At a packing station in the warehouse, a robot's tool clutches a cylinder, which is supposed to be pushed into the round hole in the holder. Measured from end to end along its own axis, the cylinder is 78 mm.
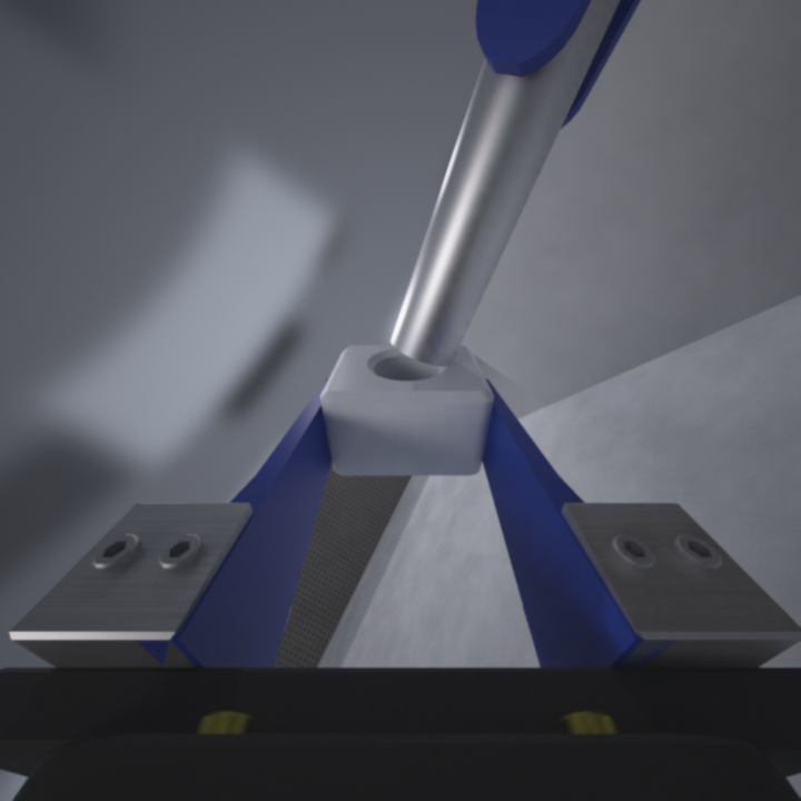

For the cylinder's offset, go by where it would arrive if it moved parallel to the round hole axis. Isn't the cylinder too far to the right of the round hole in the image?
Yes

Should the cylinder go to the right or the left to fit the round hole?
It should go to the left.

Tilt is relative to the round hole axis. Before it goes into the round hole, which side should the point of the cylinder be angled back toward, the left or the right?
It should be angled back toward the right.

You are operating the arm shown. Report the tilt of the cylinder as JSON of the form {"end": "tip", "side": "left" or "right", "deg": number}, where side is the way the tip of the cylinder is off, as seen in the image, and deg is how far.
{"end": "tip", "side": "left", "deg": 19.4}

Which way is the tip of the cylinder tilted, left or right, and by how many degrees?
Left, 19.4 degrees

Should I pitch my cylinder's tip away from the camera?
Yes.
